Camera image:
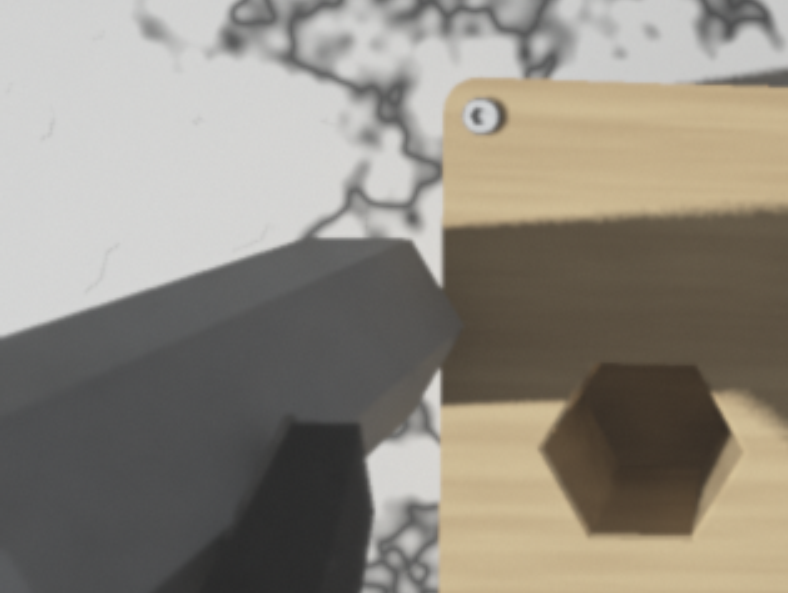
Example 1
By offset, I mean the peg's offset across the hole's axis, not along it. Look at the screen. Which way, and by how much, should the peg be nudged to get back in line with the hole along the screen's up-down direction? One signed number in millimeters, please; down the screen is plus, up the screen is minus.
+18.8 mm
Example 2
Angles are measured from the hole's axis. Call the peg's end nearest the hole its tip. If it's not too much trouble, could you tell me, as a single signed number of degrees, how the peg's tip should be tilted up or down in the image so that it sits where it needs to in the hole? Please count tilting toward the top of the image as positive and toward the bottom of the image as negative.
-2.9°
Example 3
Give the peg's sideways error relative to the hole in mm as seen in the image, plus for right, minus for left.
-38.7 mm
